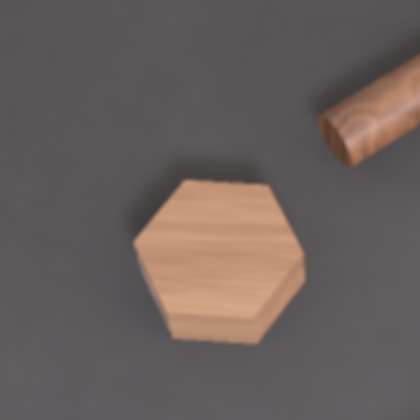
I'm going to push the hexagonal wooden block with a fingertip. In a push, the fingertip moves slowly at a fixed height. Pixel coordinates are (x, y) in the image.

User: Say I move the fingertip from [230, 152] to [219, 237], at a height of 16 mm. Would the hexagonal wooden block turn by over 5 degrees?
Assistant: No.
